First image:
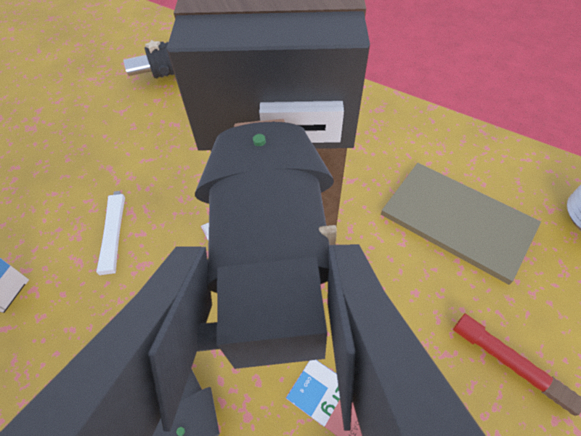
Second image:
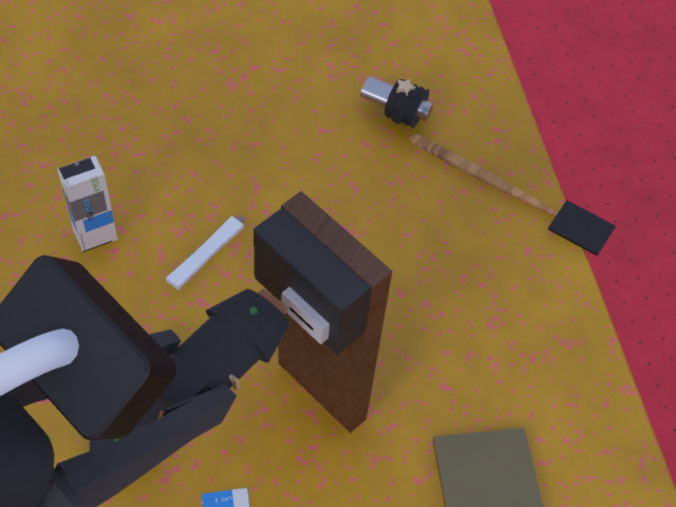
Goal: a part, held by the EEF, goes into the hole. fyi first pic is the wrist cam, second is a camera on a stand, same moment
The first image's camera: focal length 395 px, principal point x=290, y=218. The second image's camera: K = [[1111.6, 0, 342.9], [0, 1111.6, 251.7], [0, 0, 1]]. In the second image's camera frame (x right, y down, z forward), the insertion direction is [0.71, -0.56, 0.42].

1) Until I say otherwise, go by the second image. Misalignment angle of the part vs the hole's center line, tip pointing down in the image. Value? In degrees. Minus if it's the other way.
-5
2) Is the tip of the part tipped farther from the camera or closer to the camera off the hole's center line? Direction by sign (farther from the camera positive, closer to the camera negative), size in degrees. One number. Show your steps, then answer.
If it were straight, the part would be seen about 70° from end-on
It's seen about 68° from end-on
Its rear end leans 70 - 68 = 2° closer to the camera, so its tip points farther from the camera
=> 2
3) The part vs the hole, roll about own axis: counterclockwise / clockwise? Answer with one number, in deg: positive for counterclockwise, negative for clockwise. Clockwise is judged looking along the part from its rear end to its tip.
2
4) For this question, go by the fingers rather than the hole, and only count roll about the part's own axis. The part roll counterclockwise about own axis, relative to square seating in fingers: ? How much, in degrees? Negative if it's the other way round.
2
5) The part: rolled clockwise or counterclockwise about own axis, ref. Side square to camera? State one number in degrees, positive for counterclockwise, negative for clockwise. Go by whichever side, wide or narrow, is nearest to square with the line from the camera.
23
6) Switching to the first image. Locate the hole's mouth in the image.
x=301, y=127
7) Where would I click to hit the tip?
x=259, y=123
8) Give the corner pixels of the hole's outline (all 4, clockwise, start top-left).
x=277, y=125, x=326, y=124, x=325, y=130, x=277, y=131
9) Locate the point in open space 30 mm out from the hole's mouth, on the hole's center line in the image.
x=303, y=191
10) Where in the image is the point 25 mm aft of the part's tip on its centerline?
x=263, y=178
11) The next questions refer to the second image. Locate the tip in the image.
x=275, y=298
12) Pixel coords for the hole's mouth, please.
x=301, y=318
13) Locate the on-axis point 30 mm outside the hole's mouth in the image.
x=258, y=353
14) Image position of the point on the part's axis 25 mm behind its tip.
x=242, y=330
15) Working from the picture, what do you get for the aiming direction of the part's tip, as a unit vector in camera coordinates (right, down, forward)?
[0.65, -0.62, 0.44]
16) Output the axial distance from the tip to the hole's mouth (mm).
4.2
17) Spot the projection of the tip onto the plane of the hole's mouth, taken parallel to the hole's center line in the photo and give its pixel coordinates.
x=281, y=294
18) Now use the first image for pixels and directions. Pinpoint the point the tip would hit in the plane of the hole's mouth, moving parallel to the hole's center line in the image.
x=260, y=115
